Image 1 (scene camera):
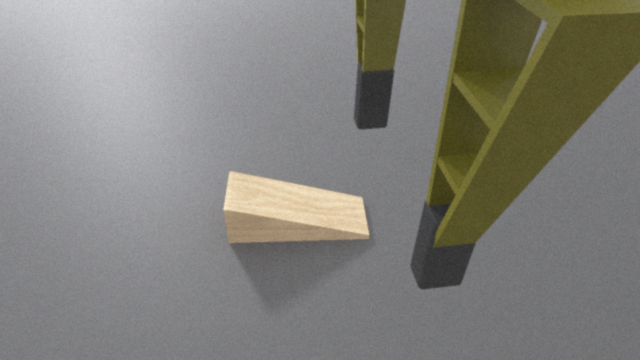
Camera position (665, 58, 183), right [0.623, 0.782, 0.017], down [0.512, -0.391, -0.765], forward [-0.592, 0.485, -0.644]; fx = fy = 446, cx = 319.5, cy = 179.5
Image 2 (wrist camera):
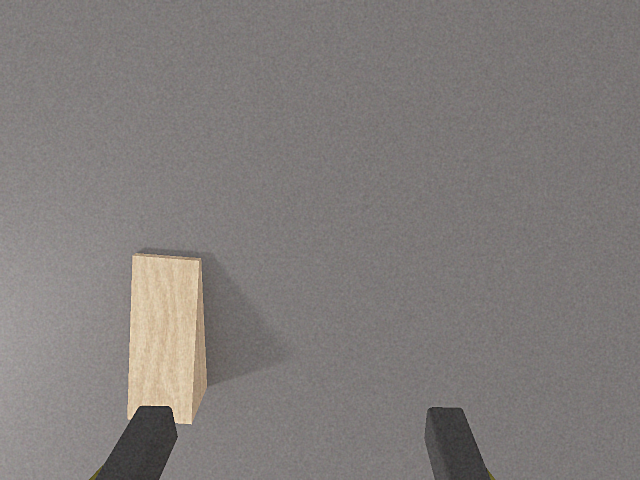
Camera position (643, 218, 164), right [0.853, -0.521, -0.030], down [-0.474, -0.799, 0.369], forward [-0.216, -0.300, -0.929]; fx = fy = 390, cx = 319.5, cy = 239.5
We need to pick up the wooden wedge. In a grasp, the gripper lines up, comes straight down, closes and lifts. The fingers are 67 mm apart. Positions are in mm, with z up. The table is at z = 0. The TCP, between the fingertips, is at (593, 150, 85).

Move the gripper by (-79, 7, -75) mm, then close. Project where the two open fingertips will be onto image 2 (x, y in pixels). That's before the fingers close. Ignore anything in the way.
(99, 350) and (236, 350)

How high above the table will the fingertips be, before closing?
11 mm

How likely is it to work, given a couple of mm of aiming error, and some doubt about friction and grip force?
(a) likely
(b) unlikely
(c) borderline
a

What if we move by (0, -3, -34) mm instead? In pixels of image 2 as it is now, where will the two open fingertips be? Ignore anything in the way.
(216, 349) and (407, 349)

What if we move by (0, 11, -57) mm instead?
(212, 289) and (381, 288)

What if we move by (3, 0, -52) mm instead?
(231, 312) and (402, 312)

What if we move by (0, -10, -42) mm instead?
(233, 350) and (411, 349)

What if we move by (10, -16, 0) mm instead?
(241, 445) and (486, 447)

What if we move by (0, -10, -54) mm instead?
(241, 332) and (406, 332)
